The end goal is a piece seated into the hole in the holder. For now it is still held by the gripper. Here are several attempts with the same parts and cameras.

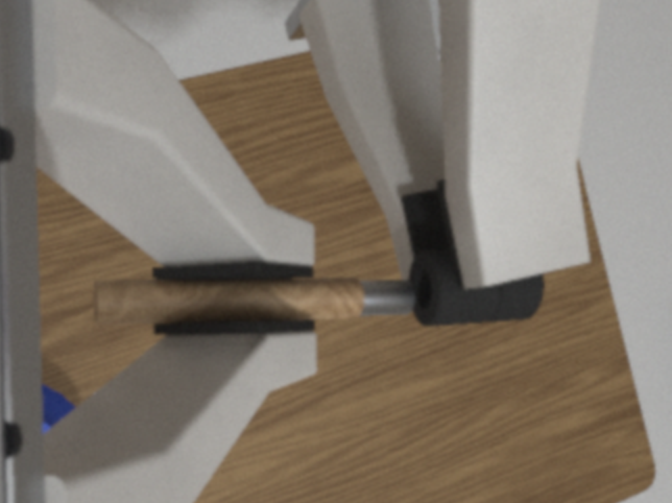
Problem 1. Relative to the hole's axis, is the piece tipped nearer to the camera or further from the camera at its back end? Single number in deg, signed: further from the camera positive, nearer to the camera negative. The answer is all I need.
-2

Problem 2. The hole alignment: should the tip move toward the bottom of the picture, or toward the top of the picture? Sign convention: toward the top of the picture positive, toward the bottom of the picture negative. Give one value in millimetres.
+1.5
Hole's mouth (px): (422, 289)
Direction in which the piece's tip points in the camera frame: [0.96, -0.02, 0.26]

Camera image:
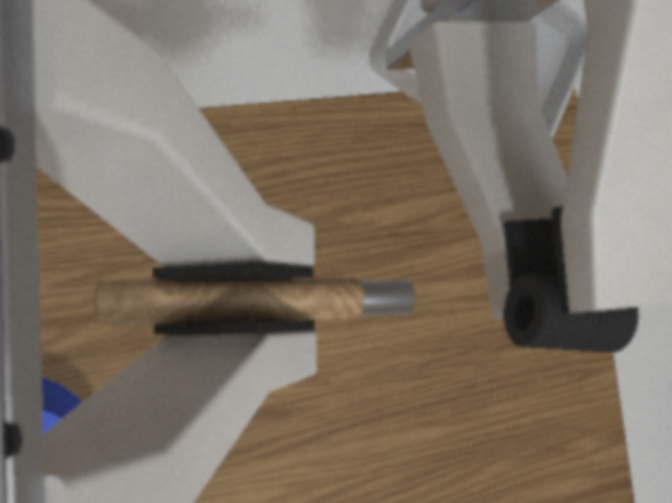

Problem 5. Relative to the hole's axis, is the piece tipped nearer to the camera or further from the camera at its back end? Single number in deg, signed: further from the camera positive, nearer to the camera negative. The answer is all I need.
0

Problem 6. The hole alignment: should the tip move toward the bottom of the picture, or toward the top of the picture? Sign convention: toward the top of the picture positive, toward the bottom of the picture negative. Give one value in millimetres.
-0.9
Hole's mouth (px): (522, 310)
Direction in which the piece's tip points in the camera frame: [0.96, -0.02, 0.26]

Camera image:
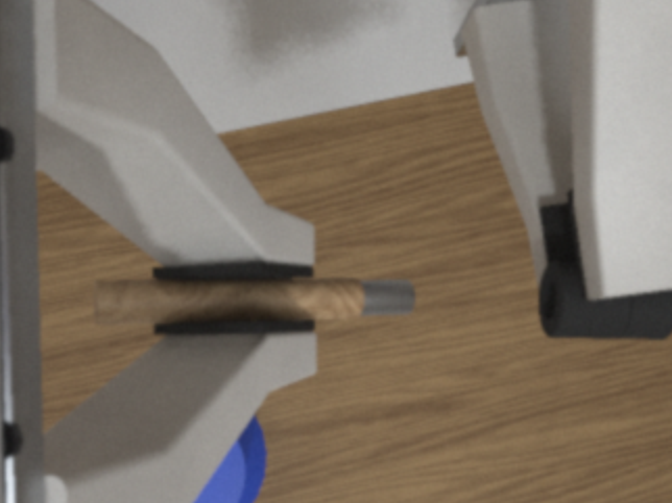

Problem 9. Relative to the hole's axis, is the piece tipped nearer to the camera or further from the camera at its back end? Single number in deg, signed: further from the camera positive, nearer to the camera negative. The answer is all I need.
-17

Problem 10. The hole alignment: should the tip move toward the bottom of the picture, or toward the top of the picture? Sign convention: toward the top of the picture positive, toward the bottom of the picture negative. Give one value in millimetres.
0.0
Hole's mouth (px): (549, 299)
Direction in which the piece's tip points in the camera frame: [0.96, -0.02, 0.26]

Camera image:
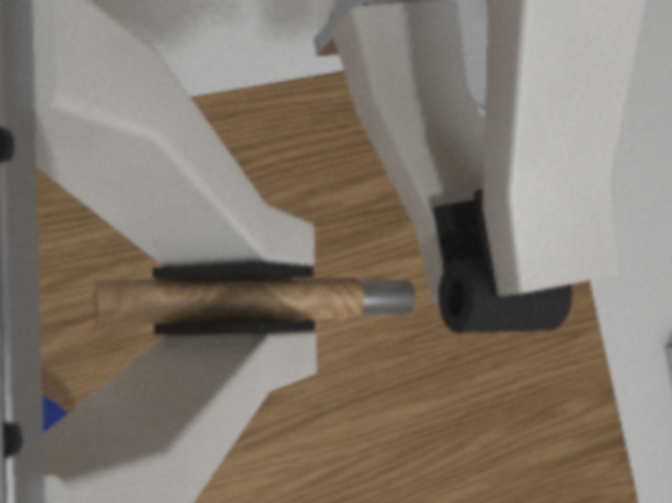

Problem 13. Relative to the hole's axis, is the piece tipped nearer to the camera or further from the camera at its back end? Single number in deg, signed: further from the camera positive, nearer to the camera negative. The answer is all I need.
0

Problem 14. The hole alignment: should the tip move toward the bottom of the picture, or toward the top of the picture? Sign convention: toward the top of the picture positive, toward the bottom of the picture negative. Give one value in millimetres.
0.0
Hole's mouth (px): (454, 296)
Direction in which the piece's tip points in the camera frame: [0.96, -0.02, 0.26]

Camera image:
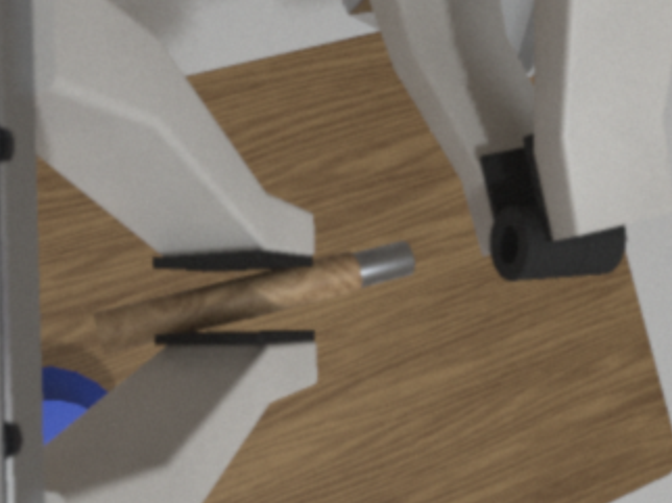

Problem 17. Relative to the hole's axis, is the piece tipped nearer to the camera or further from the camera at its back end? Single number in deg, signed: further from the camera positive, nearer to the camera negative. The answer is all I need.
+3

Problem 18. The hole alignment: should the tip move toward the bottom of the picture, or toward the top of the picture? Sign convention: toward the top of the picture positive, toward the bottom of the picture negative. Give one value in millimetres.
+1.4
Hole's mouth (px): (507, 244)
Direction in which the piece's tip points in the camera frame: [0.96, -0.24, 0.16]

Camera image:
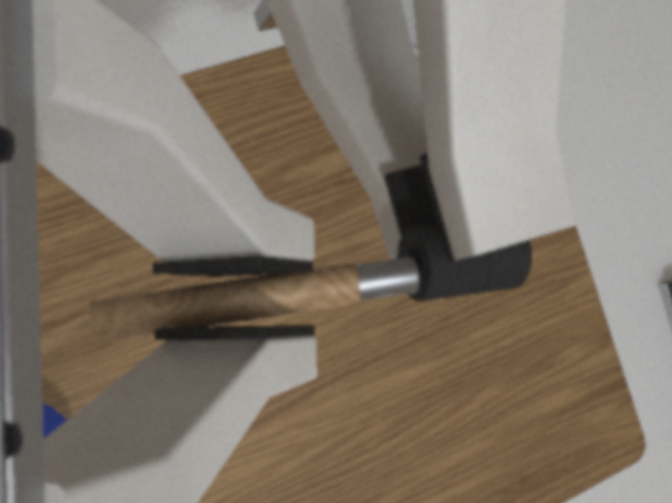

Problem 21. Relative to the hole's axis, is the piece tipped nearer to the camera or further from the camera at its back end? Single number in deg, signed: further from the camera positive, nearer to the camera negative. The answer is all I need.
+12

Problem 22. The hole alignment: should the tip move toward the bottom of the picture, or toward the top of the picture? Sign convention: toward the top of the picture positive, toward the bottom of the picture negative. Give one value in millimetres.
+2.1
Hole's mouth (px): (412, 264)
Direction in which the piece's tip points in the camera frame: [0.99, -0.15, 0.05]

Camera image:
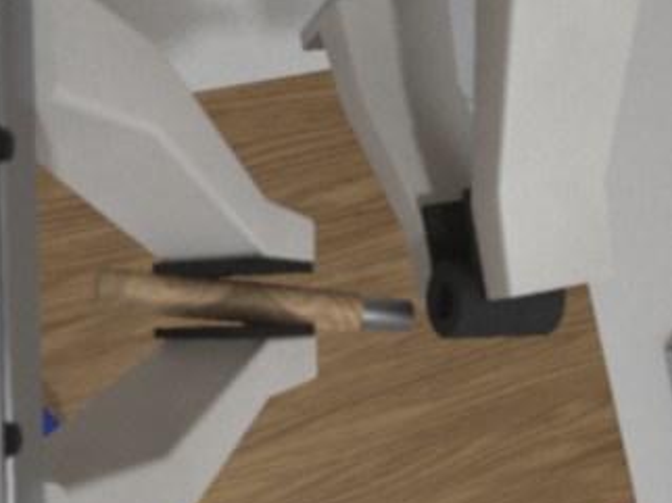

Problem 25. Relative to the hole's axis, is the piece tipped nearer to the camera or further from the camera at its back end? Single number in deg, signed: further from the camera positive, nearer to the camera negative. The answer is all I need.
0

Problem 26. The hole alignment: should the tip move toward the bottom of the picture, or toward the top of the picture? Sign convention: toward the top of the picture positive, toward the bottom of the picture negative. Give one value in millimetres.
+3.4
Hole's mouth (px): (442, 300)
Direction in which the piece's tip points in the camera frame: [0.96, 0.08, 0.27]

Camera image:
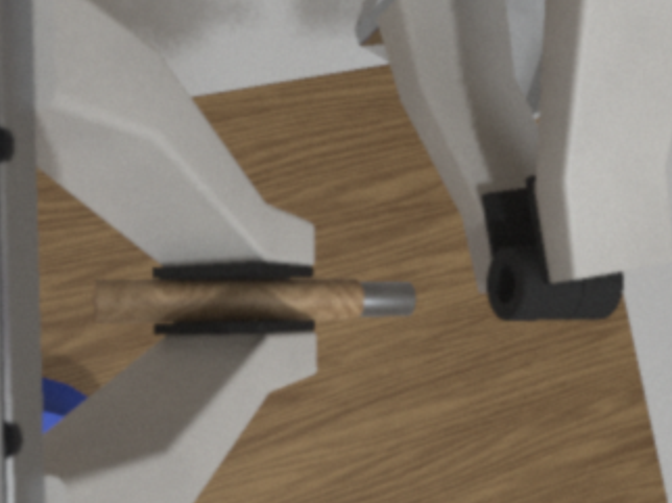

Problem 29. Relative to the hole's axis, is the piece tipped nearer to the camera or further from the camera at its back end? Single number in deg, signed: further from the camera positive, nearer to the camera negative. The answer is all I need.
0

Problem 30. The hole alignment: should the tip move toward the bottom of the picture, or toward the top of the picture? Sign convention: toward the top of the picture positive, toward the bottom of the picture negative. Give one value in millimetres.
+3.0
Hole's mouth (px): (504, 283)
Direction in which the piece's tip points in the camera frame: [0.97, -0.02, 0.24]
